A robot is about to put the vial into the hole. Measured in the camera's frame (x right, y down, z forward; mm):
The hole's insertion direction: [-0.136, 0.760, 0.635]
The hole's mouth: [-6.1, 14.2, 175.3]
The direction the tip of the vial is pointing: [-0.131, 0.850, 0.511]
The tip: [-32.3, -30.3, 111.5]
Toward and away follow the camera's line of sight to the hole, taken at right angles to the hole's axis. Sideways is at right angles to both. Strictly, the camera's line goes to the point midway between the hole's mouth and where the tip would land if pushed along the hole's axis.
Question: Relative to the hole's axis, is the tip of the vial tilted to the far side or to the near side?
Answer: Near side
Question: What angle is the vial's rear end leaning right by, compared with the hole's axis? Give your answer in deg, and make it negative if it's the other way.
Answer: 0
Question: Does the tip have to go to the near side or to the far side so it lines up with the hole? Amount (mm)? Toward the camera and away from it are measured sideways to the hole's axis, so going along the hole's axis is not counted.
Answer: Far side, 18 mm
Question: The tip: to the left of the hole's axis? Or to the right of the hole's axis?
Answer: Left
